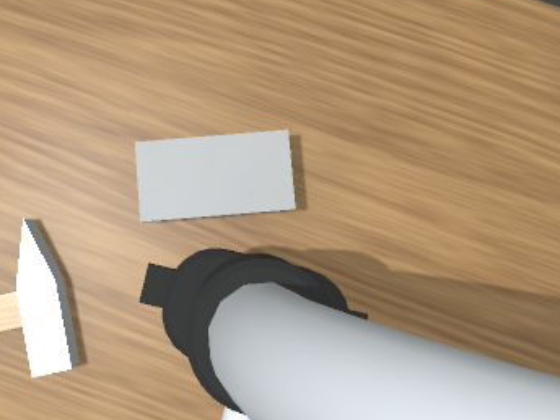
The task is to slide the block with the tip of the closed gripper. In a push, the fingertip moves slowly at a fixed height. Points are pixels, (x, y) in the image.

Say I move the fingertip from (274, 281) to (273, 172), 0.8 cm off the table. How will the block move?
It slides, and turns counterclockwise by about 30° (seen from above).
